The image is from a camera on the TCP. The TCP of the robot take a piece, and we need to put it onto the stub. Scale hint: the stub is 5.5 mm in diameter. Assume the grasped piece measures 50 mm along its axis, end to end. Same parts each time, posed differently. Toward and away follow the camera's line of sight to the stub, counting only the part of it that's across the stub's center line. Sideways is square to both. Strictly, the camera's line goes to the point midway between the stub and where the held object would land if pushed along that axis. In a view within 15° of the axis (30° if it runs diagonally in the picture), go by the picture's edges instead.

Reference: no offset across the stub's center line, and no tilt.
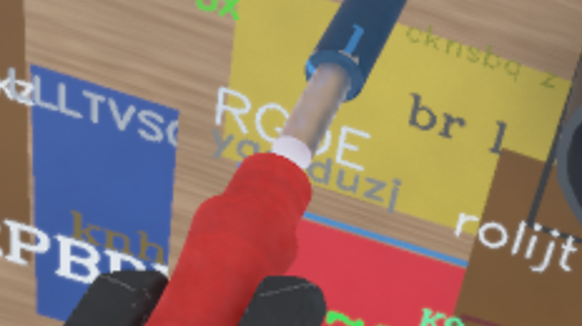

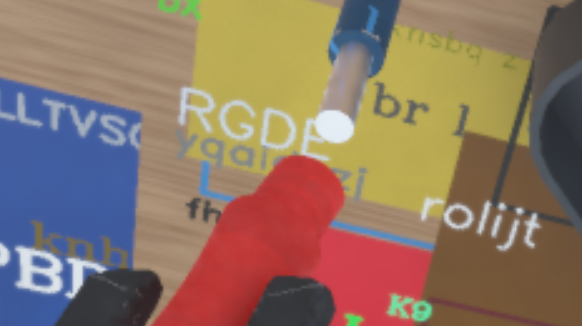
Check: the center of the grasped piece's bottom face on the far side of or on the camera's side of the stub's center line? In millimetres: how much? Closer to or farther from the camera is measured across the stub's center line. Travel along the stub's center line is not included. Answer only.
2.9 mm to the camera's side
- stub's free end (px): (334, 126)
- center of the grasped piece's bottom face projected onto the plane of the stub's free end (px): (333, 108)

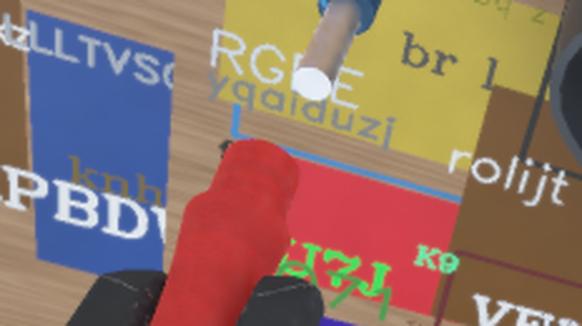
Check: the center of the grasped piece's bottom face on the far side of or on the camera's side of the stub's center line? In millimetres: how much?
0.1 mm to the camera's side
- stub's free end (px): (312, 83)
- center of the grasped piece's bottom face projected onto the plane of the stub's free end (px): (304, 79)

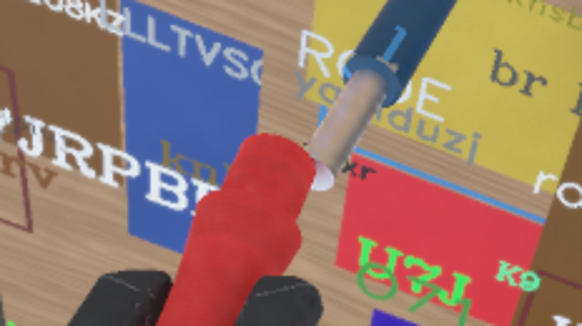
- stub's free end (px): (313, 174)
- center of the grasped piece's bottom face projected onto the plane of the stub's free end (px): (280, 157)

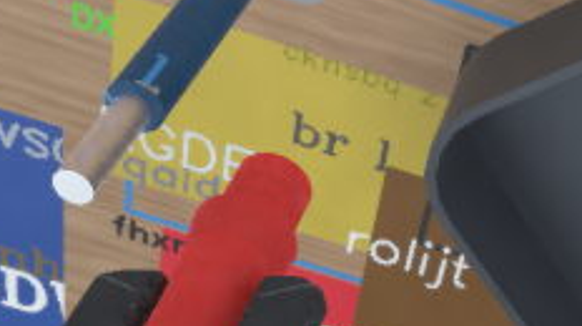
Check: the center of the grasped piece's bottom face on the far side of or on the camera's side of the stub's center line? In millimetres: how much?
20.0 mm to the camera's side
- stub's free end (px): (73, 187)
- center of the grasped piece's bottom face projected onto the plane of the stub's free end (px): (275, 182)

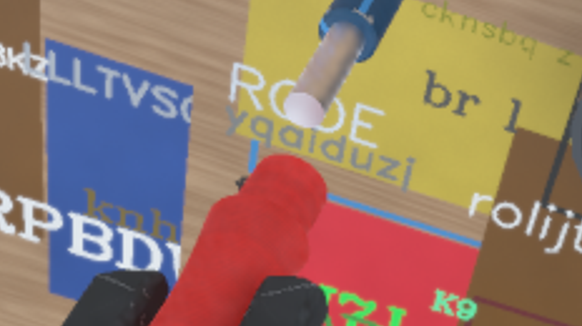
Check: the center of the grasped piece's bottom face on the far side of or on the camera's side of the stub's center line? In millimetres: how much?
4.6 mm to the far side
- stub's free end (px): (303, 110)
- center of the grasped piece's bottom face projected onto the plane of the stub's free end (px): (313, 146)

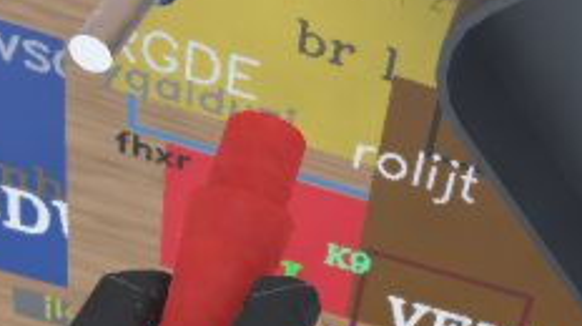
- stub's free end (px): (90, 53)
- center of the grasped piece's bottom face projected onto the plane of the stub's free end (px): (293, 82)

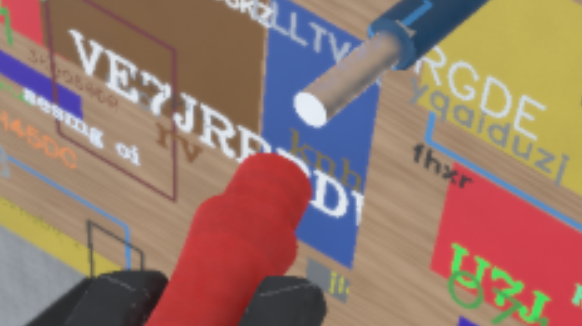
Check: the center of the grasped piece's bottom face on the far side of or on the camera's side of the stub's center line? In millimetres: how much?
5.8 mm to the camera's side
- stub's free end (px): (310, 109)
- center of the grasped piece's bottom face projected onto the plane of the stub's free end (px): (352, 118)
